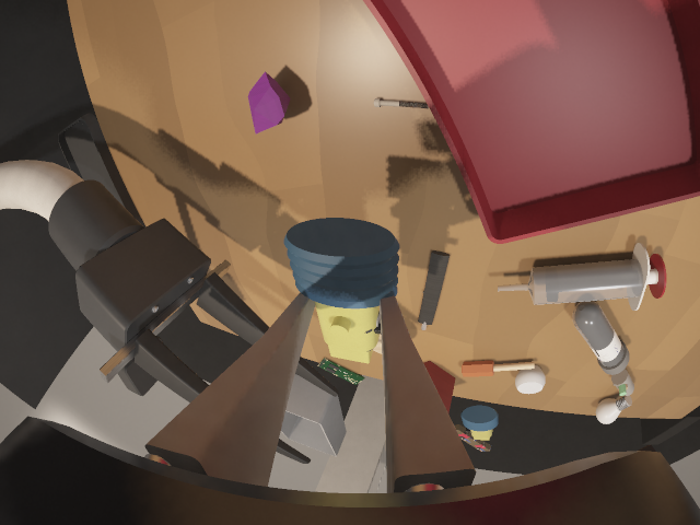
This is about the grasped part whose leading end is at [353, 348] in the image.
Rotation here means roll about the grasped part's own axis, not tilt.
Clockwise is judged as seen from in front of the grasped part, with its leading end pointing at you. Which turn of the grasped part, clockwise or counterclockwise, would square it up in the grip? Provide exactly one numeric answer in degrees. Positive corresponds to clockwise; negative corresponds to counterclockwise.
13.3

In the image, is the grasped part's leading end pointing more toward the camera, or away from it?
Away

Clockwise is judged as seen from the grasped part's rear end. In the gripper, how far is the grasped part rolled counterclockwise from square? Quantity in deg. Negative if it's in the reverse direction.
-13.3
